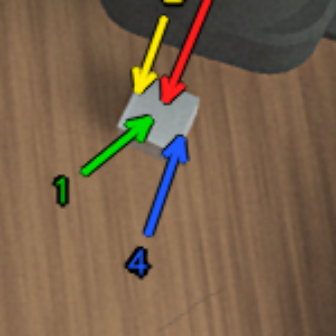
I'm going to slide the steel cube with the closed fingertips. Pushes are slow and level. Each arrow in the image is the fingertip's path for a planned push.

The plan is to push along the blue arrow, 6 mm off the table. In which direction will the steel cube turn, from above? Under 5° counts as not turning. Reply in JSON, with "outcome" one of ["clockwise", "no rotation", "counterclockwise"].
{"outcome": "counterclockwise"}

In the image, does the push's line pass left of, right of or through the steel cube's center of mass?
Right of it

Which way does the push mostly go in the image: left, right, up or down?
up

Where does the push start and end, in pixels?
From (148, 232) to (180, 139)
